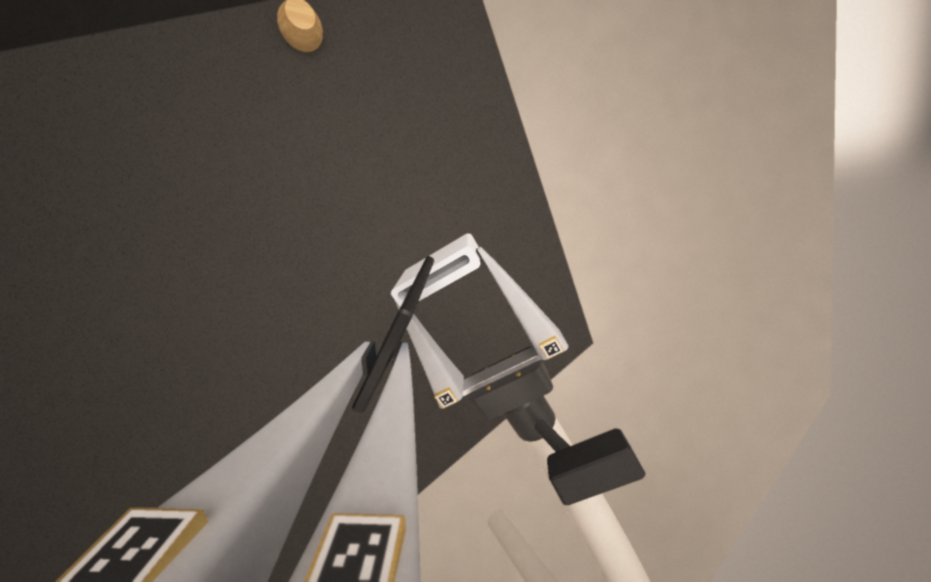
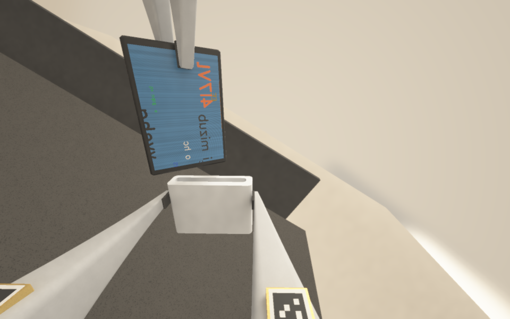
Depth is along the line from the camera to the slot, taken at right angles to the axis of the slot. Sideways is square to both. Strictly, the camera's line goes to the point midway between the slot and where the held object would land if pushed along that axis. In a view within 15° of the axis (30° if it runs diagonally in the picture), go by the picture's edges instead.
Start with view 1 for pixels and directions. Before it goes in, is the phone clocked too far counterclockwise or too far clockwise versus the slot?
counterclockwise
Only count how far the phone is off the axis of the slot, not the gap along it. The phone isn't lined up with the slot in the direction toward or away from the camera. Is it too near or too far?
Too far
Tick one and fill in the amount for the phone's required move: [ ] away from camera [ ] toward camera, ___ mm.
Toward camera, 13.8 mm
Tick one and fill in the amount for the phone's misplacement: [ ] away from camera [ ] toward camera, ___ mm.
Away from camera, 13.8 mm
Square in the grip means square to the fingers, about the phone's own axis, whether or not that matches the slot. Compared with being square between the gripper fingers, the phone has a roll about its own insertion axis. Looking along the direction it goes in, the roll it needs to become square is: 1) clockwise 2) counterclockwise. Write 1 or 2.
2
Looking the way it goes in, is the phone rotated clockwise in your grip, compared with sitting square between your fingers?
Yes
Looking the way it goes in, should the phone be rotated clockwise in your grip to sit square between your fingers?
No
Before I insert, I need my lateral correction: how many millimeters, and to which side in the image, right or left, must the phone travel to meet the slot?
10.2 mm, right
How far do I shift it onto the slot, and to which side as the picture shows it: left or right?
10.2 mm to the right
